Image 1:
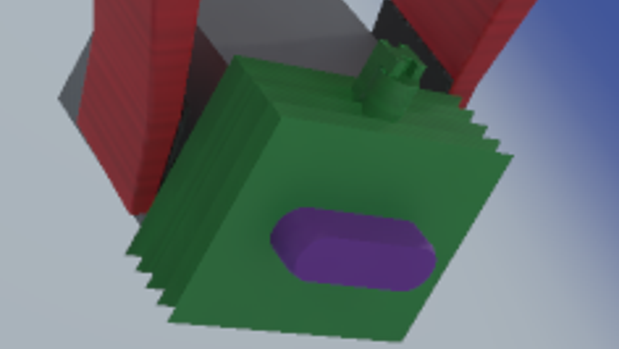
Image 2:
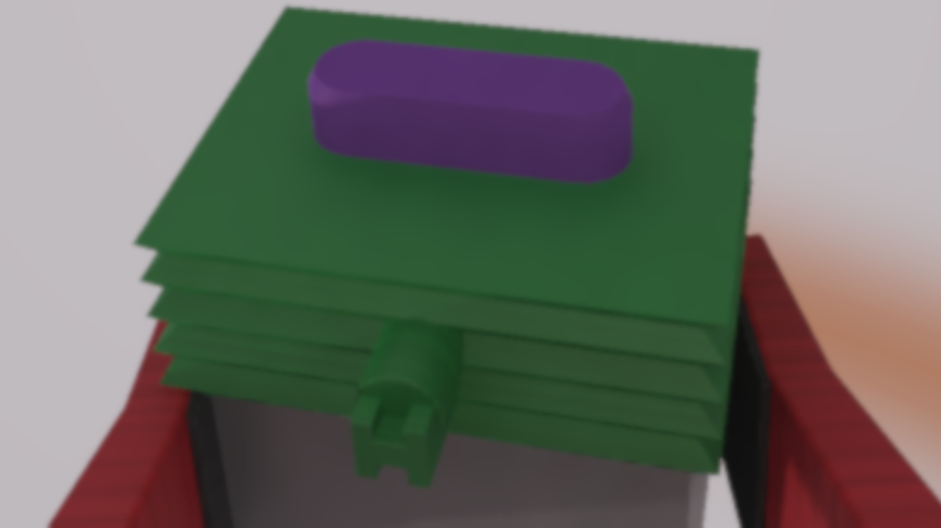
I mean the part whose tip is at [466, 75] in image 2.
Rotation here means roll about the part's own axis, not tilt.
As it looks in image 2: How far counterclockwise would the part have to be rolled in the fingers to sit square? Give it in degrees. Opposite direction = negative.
15.4
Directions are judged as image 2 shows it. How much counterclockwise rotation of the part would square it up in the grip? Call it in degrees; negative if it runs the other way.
15.4
